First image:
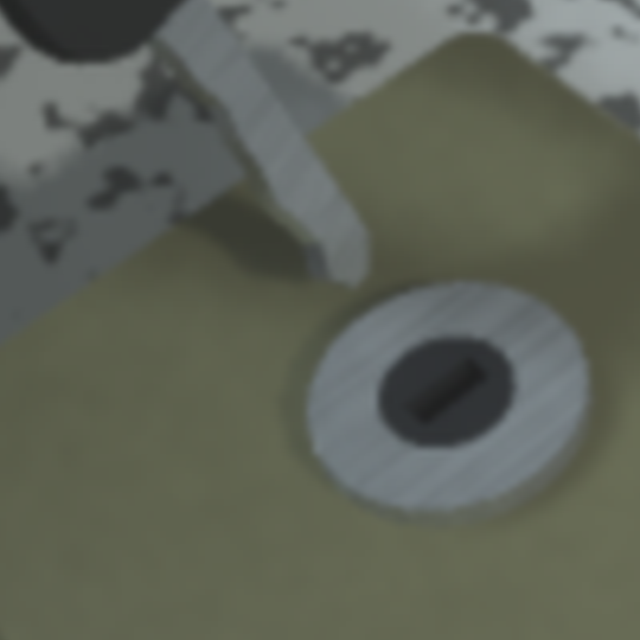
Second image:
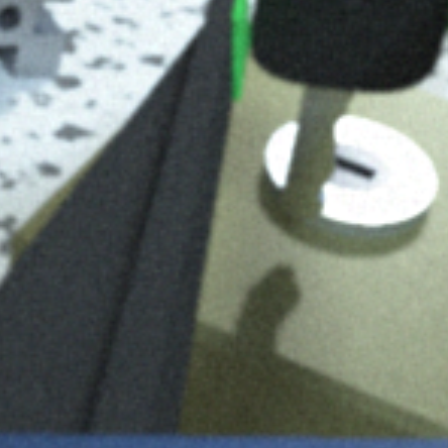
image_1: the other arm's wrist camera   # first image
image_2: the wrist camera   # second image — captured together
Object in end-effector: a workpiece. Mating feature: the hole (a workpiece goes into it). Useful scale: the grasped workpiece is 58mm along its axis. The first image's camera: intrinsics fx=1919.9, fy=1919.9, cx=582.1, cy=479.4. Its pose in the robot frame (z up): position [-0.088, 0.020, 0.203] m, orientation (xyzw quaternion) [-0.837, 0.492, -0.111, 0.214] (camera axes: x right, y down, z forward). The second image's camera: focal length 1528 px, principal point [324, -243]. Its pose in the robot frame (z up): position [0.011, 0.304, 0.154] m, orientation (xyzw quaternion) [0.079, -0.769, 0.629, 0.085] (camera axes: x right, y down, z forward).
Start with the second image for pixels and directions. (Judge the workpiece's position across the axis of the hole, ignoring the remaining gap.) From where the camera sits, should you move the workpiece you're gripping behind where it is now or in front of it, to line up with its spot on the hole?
Behind
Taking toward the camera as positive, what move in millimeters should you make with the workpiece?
-16 mm
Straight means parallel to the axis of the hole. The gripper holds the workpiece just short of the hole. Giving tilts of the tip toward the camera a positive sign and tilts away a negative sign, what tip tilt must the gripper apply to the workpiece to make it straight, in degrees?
+22°
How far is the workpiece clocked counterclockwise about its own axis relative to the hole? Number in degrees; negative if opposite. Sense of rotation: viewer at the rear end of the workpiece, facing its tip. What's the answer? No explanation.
23
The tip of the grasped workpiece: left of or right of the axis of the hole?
Left
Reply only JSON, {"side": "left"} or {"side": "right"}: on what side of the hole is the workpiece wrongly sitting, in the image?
{"side": "left"}
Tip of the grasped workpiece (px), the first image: [353, 278]
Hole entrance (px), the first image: [446, 391]
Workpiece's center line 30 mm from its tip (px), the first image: [181, 35]
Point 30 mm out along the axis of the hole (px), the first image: [377, 170]
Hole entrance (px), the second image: [351, 167]
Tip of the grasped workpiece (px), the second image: [303, 210]
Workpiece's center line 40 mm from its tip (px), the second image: [343, 45]
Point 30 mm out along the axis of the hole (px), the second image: [386, 1]
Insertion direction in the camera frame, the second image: [-0.17, 0.92, 0.34]
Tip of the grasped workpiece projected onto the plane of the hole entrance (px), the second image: [301, 219]
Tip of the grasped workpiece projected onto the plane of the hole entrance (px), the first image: [357, 289]
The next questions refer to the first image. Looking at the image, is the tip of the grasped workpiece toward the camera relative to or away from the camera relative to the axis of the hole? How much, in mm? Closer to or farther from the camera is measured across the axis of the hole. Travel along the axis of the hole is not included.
Away, 16 mm
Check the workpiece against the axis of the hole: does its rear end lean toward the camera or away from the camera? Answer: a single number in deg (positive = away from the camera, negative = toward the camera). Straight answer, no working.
16
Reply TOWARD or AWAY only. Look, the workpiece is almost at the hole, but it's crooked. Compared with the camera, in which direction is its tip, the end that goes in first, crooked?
TOWARD
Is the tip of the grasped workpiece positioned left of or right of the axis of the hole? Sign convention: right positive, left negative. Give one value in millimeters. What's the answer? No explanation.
-5
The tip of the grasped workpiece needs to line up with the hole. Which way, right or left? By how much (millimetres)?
Right, 5 mm
